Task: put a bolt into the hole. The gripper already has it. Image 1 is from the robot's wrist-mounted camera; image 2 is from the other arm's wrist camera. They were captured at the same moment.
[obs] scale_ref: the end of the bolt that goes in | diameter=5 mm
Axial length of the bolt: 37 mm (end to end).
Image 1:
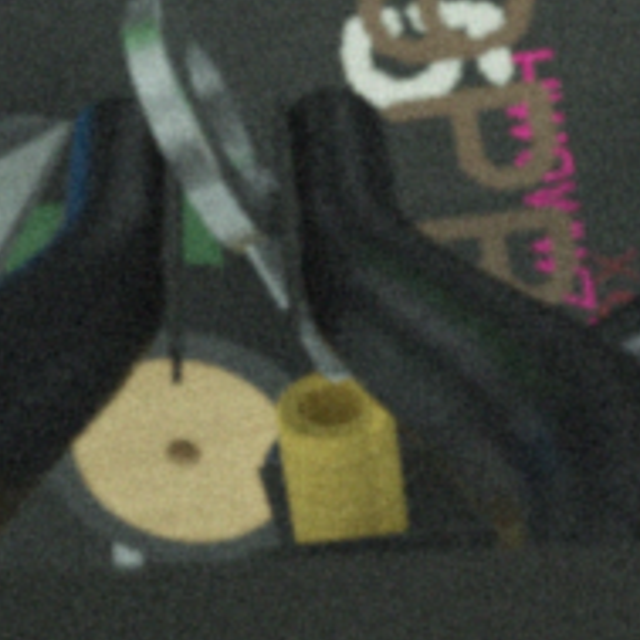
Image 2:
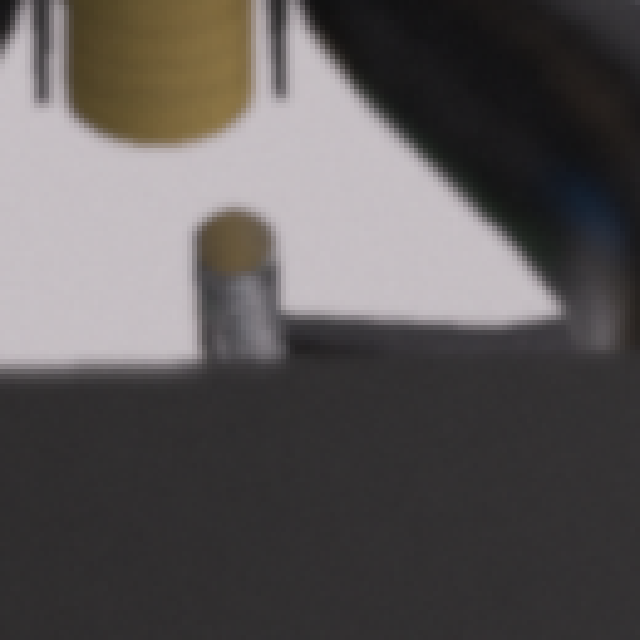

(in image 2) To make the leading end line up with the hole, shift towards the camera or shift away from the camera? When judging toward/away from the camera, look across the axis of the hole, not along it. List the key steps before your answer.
Image 2: leading end at (234, 240), hole at (159, 99)
Image 1: leading end at (346, 361), hole at (332, 403)
Let g be the gap along the axis, d the offset away from image 2's camera, and s the offset to the right in image 2
s ≈ 4.1 mm
In image 2 it looks 7.7 mm out along the axis: 0.85 g - 0.52 d + 0.01 s = 7.7
In image 1 it looks 1.8 mm across the axis (right is positive): -0.99 d - 0.12 s = 1.8
Solving: g = 7.6 mm, d = -2.3 mm
Answer: Away

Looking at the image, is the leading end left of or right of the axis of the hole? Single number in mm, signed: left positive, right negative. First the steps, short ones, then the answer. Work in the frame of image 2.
Leading end at (234, 240), hole at (159, 99)
Gap along the axis ≈ 7.6 mm
Pushed straight in, it lands at (234, 121)
Its miss has a component of 74.8 px right
Scale that way ≈ 18.26 px/mm
Offset = 74.8 / 18.26 = 4.1 mm
Answer: -4.1

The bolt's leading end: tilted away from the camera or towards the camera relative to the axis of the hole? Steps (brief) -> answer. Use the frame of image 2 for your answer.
Leading end at (234, 240)
10 mm back along its center line: (240, 347)
If it were straight, that would be at (234, 389)
The difference has a component of 34.8 px away from the camera
At about 11.14 px/mm, that's 34.8 / 11.14 = 3.1 mm
Its back end leans asin(3.1 / 10) = 18° that way, so its leading end points towards the camera
Answer: Towards

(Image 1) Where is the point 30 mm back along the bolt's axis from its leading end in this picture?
(184, 85)

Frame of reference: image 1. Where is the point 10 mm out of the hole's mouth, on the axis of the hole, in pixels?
(318, 312)

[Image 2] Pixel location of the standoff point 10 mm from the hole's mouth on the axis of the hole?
(161, 252)

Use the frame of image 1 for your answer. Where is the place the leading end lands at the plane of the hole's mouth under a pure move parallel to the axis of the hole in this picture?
(357, 431)

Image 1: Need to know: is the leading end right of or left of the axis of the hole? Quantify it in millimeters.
Right, 1.8 mm

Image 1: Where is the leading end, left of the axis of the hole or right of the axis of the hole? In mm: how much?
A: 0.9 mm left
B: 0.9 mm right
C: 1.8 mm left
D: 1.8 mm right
D

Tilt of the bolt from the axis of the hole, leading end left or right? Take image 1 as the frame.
Right

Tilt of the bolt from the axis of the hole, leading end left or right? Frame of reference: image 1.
Right
